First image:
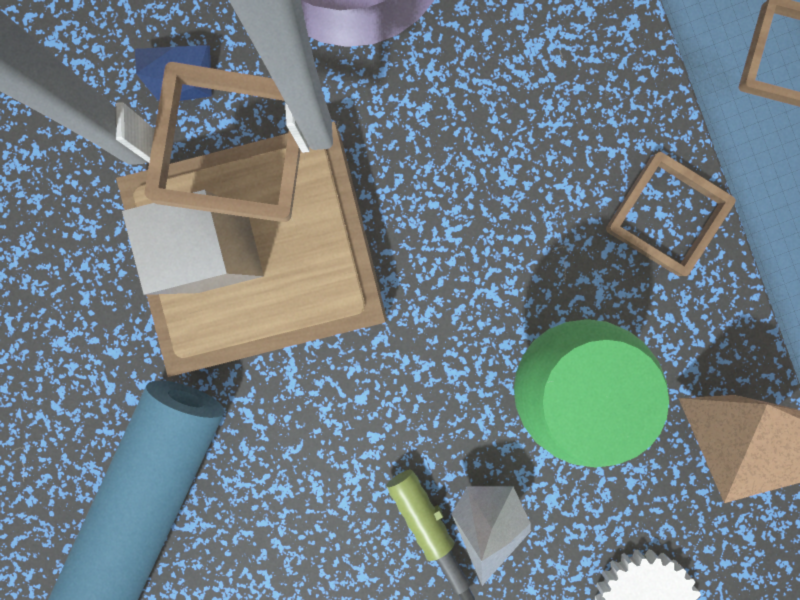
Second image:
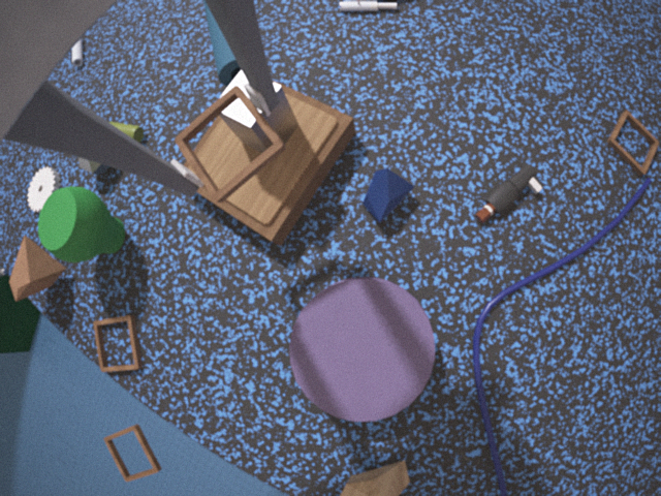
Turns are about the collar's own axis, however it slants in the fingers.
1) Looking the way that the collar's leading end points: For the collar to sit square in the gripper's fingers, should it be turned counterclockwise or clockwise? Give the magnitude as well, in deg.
counterclockwise, 11.1°
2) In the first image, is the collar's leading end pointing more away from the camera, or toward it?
away
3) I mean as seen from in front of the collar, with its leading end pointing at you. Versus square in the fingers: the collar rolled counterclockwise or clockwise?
counterclockwise
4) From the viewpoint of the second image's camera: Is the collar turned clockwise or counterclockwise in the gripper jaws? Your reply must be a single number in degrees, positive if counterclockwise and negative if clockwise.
-11.1
